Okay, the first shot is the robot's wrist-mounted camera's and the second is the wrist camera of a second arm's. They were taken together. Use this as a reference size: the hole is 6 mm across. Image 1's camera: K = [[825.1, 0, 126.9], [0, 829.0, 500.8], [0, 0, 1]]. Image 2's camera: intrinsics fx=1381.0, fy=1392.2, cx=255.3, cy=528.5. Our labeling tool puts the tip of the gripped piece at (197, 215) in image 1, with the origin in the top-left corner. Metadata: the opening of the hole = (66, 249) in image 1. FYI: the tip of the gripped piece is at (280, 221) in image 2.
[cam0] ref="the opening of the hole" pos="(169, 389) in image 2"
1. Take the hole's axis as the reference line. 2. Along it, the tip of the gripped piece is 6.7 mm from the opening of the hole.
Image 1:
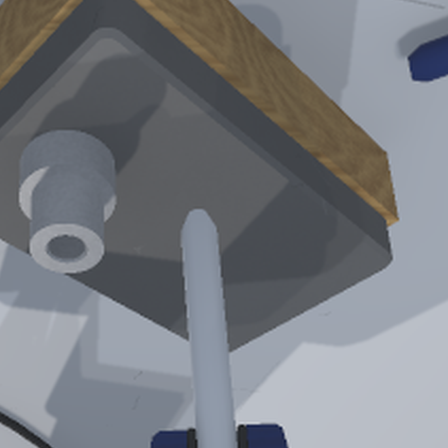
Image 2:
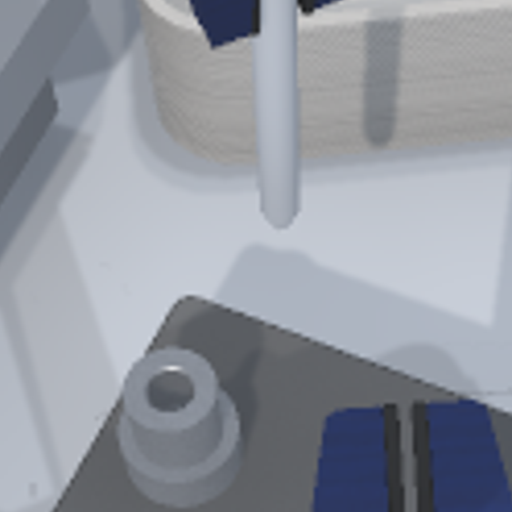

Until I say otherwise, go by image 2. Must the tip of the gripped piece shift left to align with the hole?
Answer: yes
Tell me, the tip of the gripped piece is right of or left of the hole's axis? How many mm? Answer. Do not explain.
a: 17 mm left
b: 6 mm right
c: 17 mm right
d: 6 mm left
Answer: c
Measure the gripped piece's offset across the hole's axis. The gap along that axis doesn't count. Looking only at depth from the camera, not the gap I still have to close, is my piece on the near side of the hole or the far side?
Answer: It's on the far side.
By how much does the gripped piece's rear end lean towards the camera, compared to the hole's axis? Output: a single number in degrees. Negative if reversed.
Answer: -0.4
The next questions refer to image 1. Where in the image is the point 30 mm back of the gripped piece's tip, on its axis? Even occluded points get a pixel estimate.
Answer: (213, 399)
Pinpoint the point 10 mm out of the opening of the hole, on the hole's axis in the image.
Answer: (66, 300)
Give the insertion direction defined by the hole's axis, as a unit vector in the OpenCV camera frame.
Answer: [-0.02, -0.92, 0.38]
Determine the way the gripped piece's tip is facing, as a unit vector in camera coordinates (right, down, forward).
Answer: [-0.04, -0.92, 0.38]
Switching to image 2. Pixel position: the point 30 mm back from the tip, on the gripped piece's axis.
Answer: (274, 45)
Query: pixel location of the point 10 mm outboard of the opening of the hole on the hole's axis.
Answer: (160, 345)
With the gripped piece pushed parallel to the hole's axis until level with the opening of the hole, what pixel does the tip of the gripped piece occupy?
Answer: (282, 253)
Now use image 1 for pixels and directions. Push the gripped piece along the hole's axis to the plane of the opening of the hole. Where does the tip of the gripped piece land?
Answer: (195, 179)
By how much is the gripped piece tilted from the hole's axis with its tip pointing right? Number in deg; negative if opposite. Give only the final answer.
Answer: -1.1
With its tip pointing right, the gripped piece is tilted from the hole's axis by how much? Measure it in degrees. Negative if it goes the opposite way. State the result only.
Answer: -1.1
